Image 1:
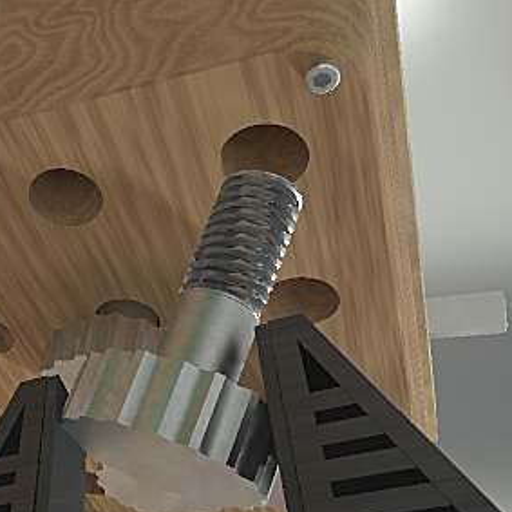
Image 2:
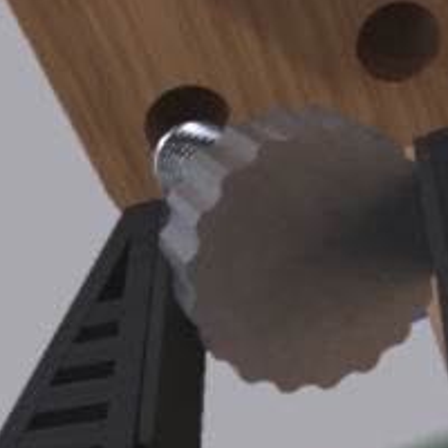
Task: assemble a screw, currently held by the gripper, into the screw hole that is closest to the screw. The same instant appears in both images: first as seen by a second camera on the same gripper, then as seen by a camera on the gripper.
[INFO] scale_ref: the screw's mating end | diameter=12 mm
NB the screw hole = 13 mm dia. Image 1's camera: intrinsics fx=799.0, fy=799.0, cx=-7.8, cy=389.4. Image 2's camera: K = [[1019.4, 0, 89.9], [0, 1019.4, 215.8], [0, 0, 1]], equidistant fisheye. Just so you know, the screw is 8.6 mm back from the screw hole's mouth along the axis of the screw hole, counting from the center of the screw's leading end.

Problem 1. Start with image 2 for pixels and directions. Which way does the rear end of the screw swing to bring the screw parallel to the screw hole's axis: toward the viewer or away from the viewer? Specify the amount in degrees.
Away, 13°

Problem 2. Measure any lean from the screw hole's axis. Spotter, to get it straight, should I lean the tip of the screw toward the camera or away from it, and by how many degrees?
Toward the camera, 13°

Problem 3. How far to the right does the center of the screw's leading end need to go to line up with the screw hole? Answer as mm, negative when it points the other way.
0.5

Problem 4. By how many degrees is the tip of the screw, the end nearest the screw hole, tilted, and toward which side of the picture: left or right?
14° to the left

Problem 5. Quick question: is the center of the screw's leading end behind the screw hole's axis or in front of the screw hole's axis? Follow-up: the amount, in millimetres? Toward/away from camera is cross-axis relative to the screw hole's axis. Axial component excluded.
Behind, 1.0 mm
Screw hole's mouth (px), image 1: (263,159)
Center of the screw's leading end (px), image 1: (262,193)
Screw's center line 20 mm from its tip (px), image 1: (216,312)
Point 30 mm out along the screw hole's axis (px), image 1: (247,310)
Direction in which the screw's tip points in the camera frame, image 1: [0.40, -0.89, 0.24]
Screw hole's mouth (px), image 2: (188,125)
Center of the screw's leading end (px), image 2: (193,161)
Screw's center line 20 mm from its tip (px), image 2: (243,200)
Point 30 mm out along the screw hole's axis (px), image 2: (215,242)
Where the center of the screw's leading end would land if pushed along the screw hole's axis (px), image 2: (186,131)
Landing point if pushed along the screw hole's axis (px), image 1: (266,154)

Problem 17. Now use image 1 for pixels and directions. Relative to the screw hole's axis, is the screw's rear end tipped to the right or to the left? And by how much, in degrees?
Left, 13°
